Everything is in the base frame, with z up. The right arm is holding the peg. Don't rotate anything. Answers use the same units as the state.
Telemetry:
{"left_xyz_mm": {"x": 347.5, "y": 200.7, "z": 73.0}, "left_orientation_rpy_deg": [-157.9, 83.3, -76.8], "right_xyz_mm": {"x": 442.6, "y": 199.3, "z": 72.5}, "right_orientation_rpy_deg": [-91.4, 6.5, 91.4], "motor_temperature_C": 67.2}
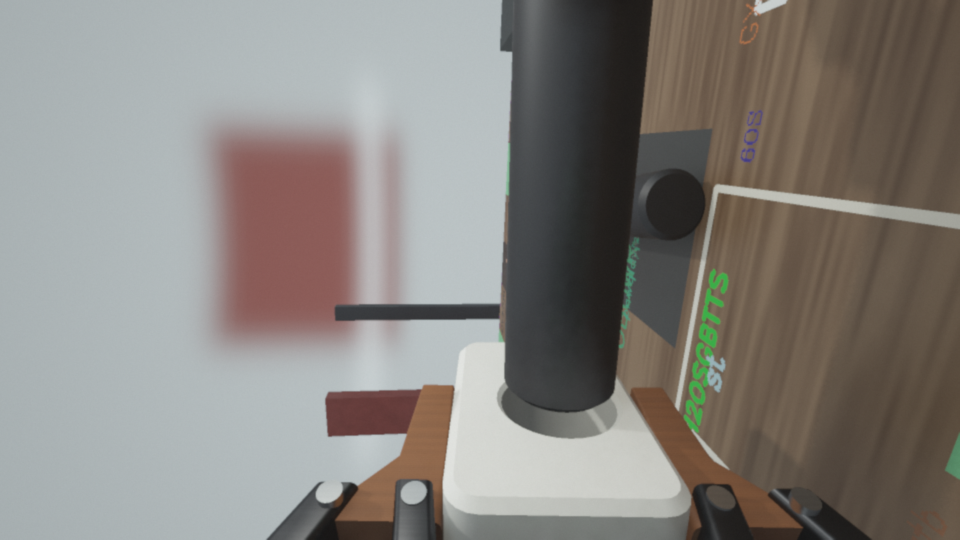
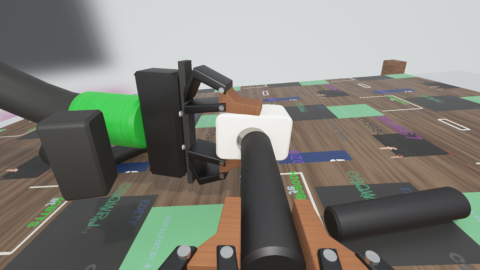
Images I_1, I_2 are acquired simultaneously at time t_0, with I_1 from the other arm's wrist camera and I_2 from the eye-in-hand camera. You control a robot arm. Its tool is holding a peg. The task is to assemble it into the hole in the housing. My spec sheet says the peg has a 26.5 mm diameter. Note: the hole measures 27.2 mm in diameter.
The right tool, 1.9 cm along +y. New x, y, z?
{"x": 442.6, "y": 218.3, "z": 72.5}
